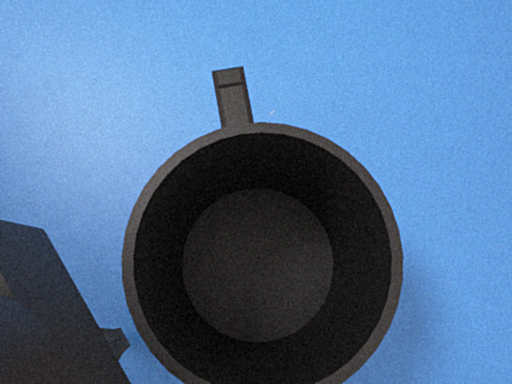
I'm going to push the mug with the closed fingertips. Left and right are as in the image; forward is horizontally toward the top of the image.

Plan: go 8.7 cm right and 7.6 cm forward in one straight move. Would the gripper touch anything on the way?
Yes
